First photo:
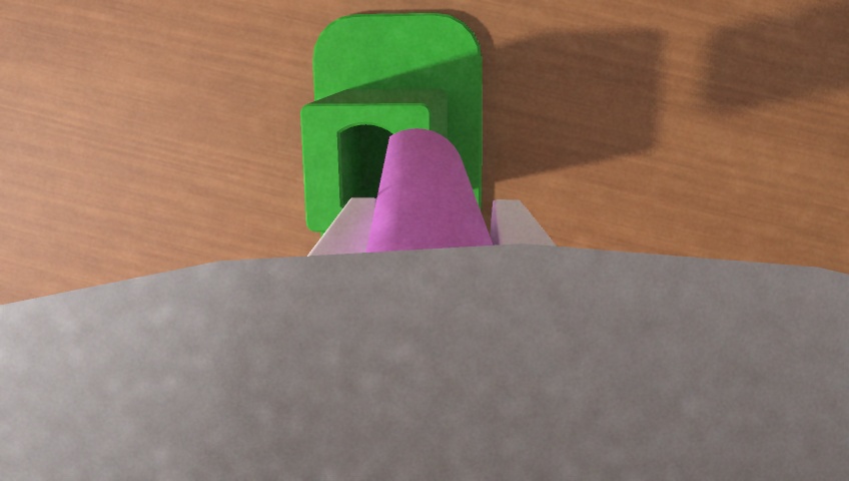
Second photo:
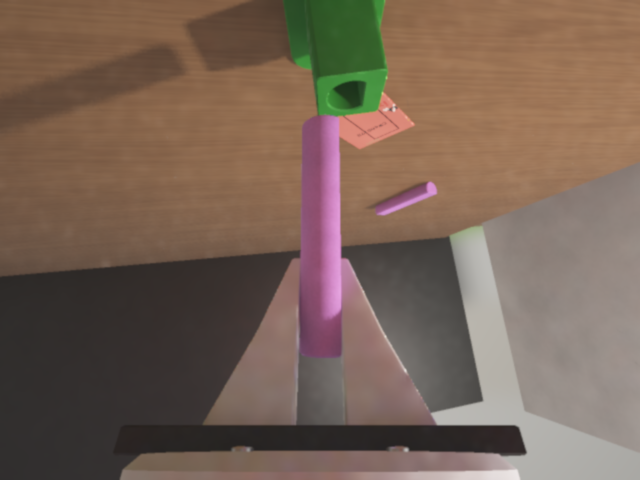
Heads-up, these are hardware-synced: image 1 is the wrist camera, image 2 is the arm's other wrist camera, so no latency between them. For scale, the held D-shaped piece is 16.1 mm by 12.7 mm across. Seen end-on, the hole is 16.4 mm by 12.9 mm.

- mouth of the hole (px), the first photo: (366,169)
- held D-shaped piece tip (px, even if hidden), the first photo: (416,175)
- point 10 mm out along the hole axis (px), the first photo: (356,179)
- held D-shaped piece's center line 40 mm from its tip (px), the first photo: (418,233)
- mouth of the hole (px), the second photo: (350,97)
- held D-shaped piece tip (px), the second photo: (324,126)
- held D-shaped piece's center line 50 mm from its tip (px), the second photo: (325,266)
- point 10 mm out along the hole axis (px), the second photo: (354,122)
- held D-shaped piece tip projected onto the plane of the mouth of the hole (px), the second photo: (321,102)
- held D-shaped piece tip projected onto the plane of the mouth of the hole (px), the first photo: (423,165)
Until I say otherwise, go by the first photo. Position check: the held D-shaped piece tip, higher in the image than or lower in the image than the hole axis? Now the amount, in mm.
higher, 1 mm
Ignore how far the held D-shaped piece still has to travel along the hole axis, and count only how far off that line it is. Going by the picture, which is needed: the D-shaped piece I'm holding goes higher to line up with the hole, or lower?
lower
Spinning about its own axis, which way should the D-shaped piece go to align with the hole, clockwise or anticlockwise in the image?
It should go anticlockwise.
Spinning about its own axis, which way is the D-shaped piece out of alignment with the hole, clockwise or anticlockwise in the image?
It's out clockwise.
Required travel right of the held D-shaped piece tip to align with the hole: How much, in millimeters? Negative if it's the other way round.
-10
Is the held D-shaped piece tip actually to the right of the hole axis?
yes
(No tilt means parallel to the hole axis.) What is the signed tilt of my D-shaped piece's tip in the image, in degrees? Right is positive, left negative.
-7°
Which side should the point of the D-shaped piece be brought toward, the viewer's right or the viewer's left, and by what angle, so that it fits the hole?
The viewer's right, 7°
